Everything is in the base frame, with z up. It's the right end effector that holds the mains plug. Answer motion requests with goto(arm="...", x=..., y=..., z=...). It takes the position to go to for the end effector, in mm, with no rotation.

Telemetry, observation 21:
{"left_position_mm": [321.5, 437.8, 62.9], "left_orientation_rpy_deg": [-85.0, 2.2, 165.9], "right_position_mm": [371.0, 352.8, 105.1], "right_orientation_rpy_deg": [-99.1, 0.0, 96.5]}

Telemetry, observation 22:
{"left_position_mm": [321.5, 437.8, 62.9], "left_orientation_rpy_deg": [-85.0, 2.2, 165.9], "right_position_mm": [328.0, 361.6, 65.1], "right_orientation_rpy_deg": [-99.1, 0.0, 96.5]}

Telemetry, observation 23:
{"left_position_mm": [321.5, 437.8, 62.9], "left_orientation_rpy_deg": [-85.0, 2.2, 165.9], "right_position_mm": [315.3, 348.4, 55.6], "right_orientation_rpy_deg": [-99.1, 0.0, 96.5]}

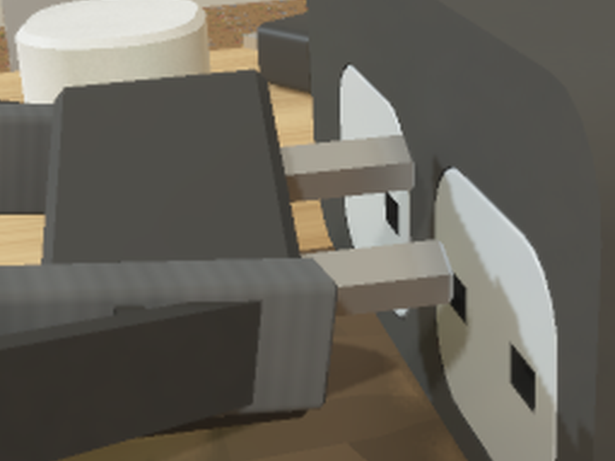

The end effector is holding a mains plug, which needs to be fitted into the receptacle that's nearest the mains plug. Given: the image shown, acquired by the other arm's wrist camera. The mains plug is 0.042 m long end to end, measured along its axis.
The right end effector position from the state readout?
[315.3, 348.4, 55.6]
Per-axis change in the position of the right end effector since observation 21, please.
[-55.7, -4.4, -49.5]
